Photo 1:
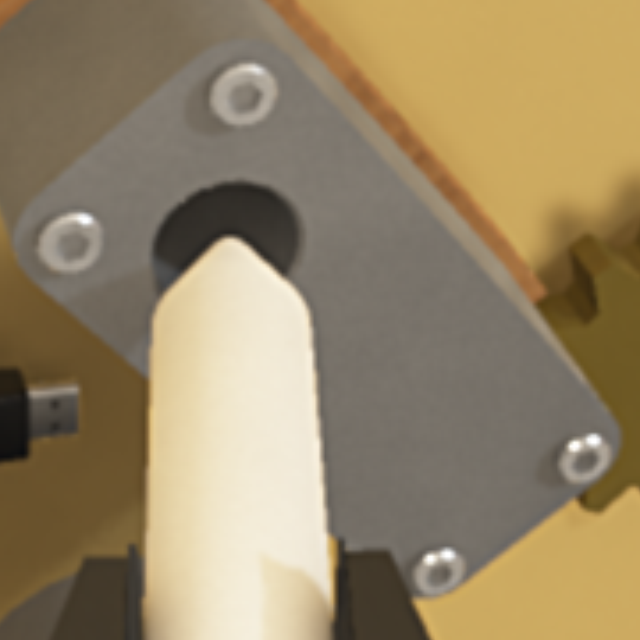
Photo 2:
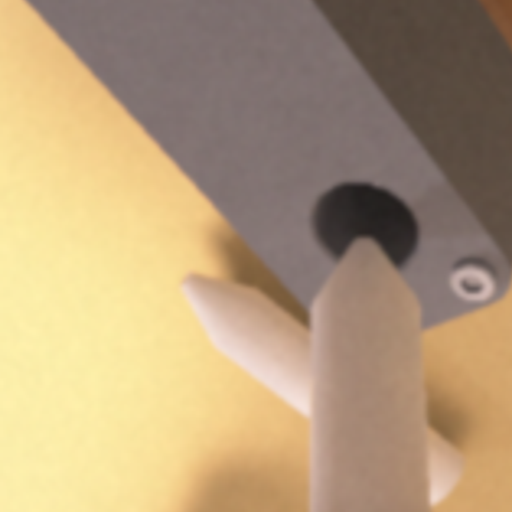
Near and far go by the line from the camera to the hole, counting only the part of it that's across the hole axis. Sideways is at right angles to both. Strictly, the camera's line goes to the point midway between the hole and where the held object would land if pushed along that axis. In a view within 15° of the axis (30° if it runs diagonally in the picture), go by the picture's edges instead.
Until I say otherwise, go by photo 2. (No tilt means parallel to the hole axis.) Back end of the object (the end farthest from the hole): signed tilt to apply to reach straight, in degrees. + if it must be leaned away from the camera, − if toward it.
5°

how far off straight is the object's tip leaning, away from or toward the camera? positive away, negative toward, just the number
+5°

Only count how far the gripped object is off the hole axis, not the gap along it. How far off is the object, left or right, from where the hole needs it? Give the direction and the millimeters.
0.7 mm right

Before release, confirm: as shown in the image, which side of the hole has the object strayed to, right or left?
Right

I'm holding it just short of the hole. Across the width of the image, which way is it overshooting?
To the right.

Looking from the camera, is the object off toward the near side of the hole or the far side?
Far side

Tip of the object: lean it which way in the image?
Right

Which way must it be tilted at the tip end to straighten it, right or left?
right

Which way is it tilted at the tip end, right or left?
left
